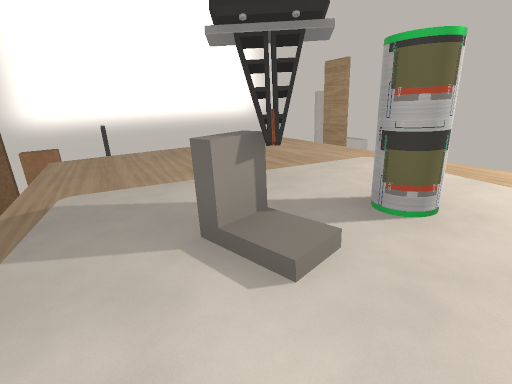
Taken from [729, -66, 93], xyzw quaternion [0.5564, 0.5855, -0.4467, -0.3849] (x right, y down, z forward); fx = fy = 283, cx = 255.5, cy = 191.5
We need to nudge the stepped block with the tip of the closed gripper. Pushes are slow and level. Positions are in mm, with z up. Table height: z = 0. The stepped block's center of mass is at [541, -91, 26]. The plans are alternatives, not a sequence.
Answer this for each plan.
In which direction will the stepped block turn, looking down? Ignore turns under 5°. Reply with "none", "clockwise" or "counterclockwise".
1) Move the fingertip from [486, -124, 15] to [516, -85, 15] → clockwise
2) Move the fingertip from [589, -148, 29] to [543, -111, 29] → clockwise
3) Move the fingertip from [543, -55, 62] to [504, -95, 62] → counterclockwise
